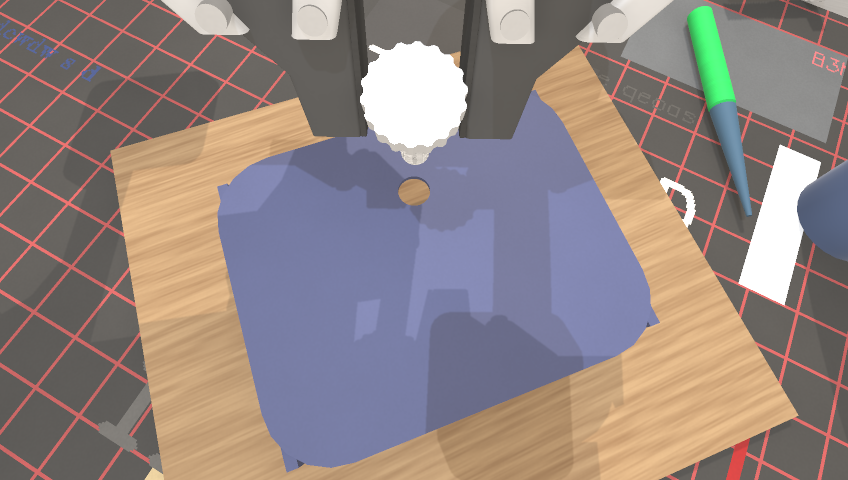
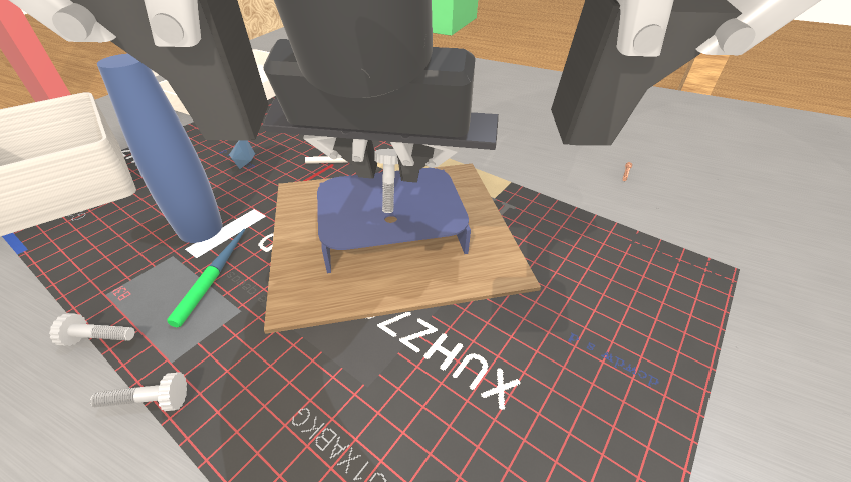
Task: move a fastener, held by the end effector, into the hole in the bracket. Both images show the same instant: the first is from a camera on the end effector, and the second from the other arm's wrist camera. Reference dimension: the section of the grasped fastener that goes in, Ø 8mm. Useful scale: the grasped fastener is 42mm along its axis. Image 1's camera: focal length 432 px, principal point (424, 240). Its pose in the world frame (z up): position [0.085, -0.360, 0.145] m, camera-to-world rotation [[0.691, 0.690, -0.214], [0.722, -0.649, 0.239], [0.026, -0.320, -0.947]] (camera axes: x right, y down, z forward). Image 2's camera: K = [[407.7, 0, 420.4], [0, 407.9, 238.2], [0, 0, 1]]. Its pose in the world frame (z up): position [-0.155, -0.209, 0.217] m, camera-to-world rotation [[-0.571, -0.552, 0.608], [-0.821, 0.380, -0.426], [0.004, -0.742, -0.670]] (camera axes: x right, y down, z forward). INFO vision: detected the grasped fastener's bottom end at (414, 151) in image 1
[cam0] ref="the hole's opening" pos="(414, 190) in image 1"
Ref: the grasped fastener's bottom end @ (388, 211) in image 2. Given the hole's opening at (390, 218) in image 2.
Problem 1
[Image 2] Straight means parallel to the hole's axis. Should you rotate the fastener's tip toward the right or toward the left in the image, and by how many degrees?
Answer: Toward the right, 4.5°
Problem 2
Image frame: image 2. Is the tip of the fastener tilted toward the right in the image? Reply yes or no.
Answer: no
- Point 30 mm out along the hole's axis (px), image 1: (414, 134)
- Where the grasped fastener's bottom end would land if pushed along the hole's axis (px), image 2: (388, 224)
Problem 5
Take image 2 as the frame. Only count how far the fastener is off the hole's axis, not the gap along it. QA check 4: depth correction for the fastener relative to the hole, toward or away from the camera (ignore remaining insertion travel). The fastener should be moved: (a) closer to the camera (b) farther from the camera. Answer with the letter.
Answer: b
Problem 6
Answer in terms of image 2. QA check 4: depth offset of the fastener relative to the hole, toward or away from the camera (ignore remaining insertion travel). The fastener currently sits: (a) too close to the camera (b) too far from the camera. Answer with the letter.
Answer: a
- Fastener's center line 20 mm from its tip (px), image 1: (414, 129)
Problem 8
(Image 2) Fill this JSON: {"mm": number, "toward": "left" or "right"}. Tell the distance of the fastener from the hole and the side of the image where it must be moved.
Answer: {"mm": 2, "toward": "right"}
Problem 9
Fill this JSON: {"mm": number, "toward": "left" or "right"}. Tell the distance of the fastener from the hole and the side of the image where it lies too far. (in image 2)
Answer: {"mm": 2, "toward": "left"}
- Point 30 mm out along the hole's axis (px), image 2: (388, 184)
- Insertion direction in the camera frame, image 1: [-0.03, 0.32, 0.95]
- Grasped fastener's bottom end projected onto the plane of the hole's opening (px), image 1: (414, 171)
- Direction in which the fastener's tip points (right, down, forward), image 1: [-0.02, 0.04, 1.00]
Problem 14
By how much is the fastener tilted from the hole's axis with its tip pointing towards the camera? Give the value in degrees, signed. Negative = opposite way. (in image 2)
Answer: 15.9
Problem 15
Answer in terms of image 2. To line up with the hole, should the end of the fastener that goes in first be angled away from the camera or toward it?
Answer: away
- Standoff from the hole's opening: 12 mm
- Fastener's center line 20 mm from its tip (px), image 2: (388, 183)
